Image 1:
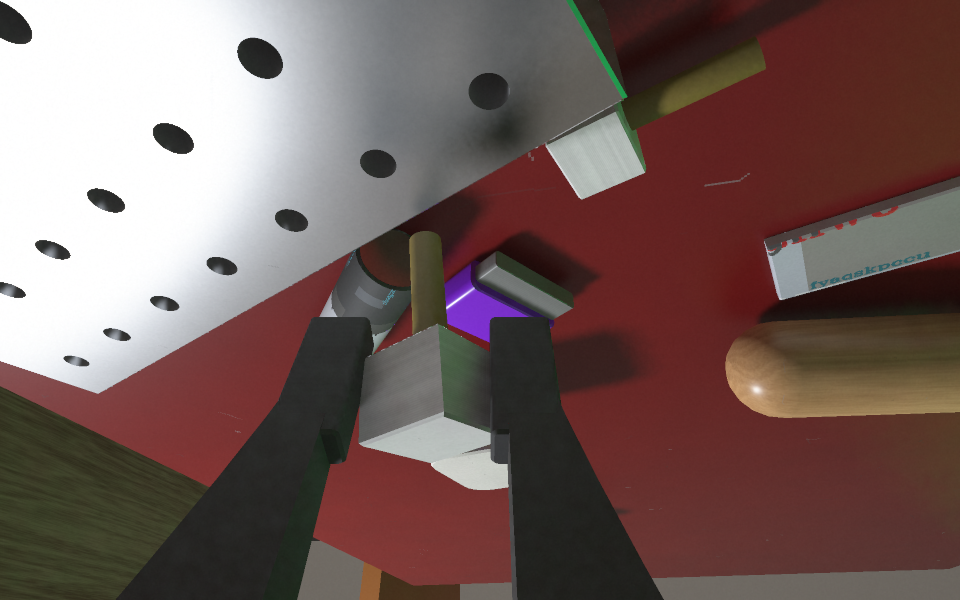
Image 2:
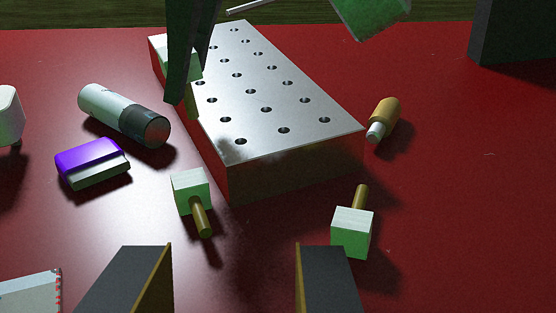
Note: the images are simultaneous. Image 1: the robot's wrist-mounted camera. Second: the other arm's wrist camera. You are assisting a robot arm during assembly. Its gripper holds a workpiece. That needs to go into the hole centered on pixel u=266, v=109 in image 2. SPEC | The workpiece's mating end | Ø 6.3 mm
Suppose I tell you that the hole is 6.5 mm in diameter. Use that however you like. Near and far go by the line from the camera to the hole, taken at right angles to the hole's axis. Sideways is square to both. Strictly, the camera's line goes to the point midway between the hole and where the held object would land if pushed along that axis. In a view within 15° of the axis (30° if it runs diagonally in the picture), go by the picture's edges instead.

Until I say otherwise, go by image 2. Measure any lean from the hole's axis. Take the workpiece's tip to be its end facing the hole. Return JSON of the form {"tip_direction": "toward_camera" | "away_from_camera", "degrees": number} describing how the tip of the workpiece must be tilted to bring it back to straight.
{"tip_direction": "toward_camera", "degrees": 4.5}
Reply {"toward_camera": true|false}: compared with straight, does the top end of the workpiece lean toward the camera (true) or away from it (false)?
{"toward_camera": true}
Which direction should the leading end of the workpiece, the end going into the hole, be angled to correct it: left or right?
left
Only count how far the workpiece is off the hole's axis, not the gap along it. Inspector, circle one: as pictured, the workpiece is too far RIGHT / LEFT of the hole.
Left
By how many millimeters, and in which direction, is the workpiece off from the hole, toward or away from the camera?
8.9 mm toward the camera
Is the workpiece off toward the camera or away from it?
toward
